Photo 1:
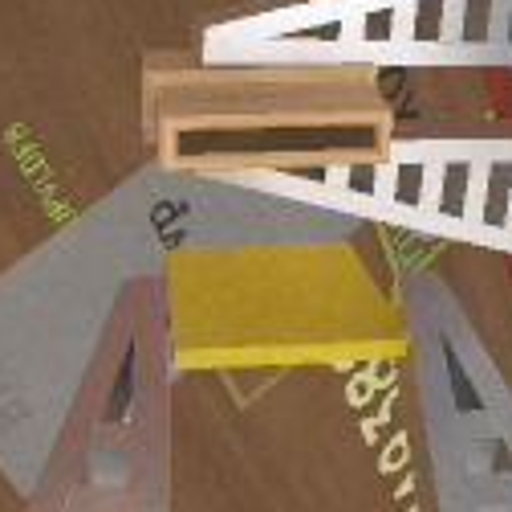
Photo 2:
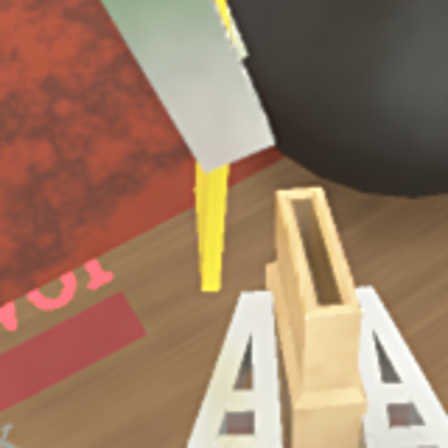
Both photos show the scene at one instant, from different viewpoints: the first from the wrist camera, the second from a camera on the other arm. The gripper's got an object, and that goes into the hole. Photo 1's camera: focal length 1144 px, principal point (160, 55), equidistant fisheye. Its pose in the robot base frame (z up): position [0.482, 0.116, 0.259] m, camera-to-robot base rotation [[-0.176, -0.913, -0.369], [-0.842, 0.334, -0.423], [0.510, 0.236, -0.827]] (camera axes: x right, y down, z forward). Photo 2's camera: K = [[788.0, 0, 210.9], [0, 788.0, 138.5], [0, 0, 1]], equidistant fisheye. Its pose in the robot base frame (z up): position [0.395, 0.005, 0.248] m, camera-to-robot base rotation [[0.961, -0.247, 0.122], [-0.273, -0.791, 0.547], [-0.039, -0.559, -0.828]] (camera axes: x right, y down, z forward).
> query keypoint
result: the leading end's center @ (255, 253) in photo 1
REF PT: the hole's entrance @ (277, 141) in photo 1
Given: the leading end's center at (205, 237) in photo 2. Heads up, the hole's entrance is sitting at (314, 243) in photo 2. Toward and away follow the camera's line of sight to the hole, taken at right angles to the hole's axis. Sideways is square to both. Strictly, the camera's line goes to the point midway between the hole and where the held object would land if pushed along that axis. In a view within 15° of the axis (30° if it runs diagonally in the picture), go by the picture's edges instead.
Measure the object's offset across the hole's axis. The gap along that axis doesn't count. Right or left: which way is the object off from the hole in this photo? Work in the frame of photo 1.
It's off to the left.

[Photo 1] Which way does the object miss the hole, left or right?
left

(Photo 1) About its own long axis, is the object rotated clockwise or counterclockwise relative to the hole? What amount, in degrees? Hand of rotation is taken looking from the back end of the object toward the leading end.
0 deg

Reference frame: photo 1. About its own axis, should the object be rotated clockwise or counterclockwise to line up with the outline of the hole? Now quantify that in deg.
0 deg

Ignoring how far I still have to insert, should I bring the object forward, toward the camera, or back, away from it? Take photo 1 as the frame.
I should bring it forward.

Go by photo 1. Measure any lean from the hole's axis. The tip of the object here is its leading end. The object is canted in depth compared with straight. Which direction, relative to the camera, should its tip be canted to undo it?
Toward the camera

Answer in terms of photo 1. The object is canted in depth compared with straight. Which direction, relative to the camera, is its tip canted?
Away from the camera
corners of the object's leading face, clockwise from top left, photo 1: (161, 248), (348, 241), (348, 257), (161, 264)
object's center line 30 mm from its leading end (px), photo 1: (290, 347)
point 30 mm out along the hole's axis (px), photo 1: (321, 242)
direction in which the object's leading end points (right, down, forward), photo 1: [-0.04, -0.16, 0.99]
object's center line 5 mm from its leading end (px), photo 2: (207, 206)
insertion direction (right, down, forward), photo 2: [0.05, 0.88, 0.47]
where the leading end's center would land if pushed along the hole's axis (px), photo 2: (206, 240)
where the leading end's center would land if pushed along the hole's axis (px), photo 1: (255, 251)
